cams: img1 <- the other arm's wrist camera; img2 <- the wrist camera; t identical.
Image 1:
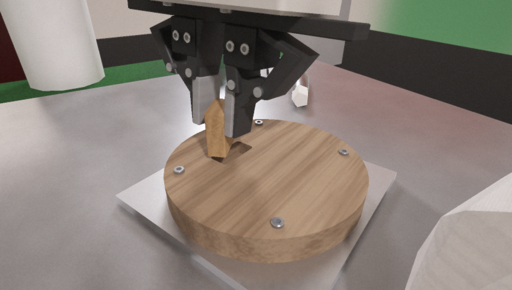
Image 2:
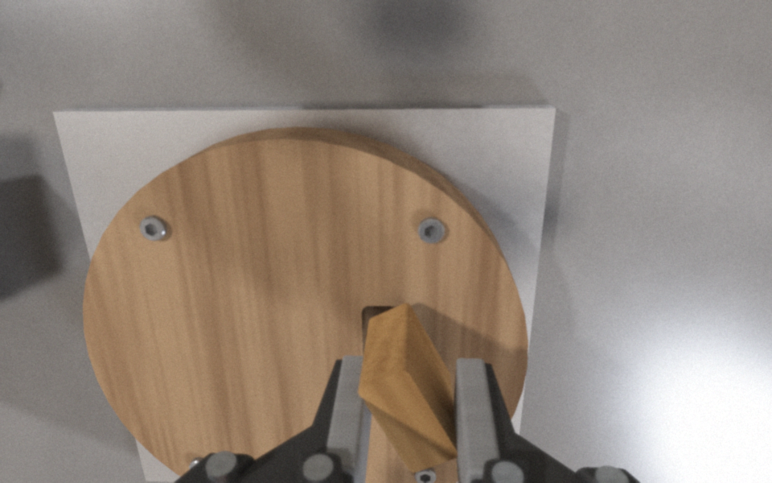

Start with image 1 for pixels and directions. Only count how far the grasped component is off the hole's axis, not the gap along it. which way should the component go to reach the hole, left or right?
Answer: right

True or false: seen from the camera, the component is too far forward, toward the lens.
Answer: False

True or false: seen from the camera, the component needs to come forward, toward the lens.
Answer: True

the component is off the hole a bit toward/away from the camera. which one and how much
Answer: away, 1 mm

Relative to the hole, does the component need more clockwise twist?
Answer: Yes.

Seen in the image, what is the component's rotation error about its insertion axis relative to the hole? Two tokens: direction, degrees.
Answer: anticlockwise 27.5

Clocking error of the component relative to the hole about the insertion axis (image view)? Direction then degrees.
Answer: CCW 27.5 deg

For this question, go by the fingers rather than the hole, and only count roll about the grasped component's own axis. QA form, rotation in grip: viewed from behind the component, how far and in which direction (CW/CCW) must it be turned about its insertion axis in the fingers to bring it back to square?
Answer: 27.5° CW

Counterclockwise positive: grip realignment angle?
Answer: -27.5°
